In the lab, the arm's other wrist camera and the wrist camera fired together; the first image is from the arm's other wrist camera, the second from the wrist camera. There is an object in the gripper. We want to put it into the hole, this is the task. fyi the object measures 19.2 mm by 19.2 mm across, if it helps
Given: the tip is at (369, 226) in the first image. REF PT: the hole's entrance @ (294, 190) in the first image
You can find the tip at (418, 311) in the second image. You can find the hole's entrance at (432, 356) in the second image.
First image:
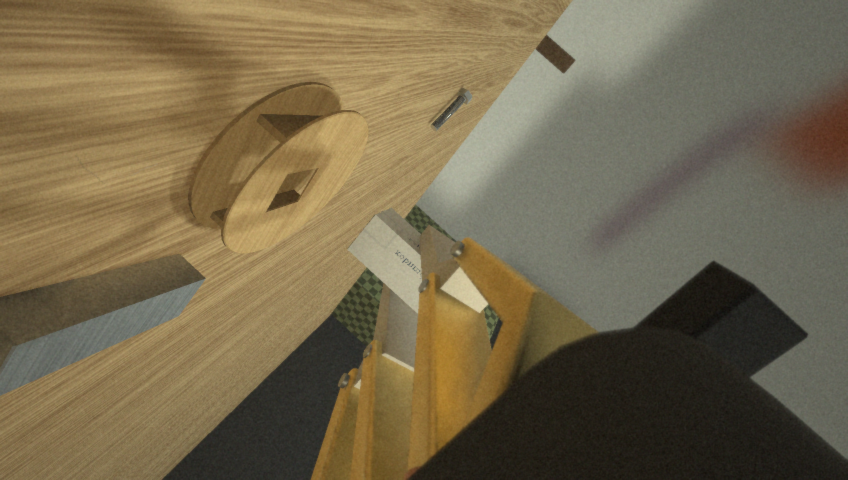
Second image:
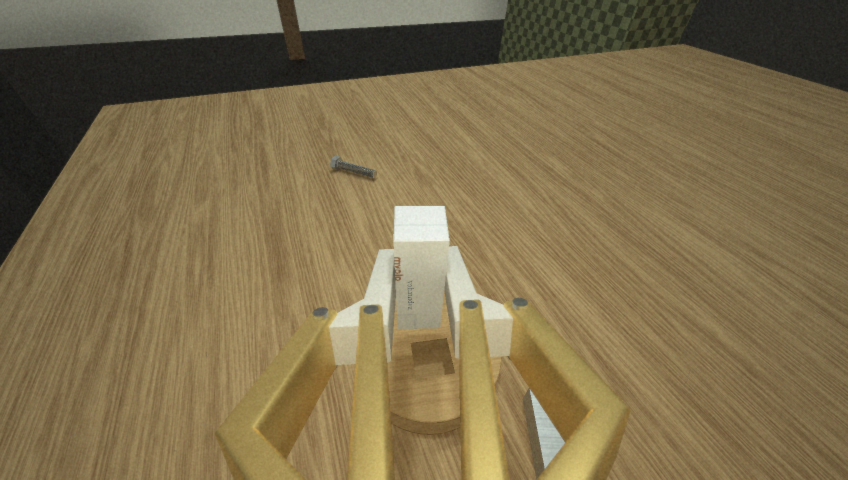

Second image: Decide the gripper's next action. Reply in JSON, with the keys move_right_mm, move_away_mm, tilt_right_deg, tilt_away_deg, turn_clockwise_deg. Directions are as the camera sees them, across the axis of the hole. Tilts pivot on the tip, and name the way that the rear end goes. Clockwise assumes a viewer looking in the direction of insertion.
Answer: {"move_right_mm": 8.3, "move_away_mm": -5.7, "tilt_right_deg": 0, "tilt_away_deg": 0, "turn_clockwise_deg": -7}
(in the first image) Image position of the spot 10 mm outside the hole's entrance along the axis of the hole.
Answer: (312, 206)
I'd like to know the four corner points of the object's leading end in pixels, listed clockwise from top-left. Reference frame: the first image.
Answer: (374, 214), (389, 207), (365, 237), (347, 247)
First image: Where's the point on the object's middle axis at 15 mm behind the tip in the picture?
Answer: (396, 251)
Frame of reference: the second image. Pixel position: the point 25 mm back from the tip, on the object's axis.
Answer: (419, 276)
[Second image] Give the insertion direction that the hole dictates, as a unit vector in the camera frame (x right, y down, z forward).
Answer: [-0.03, 0.74, 0.68]
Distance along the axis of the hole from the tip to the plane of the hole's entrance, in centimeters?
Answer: 3.23 cm
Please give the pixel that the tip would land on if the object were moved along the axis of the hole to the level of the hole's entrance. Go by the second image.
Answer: (417, 345)
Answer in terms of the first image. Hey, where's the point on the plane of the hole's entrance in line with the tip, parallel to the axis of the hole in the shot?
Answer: (313, 175)
